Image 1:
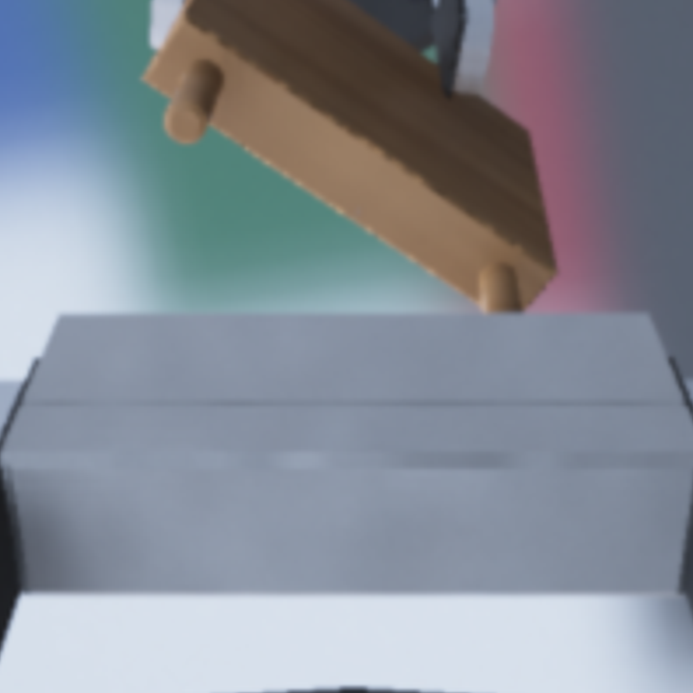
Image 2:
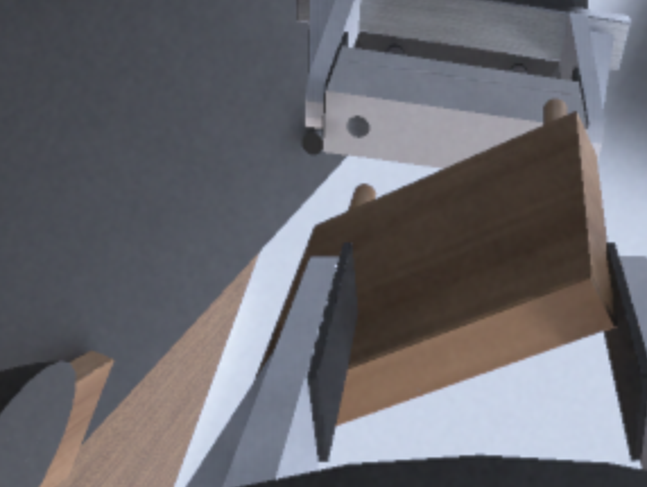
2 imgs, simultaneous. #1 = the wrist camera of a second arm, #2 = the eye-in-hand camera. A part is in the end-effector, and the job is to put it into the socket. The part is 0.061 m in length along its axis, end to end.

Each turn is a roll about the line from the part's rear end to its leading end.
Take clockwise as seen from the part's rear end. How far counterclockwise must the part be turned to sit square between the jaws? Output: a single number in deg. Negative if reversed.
-27
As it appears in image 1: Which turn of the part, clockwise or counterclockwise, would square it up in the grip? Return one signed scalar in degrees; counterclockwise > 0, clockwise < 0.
+27
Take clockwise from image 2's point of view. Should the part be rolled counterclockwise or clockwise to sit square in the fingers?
clockwise
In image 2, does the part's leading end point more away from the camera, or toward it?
away
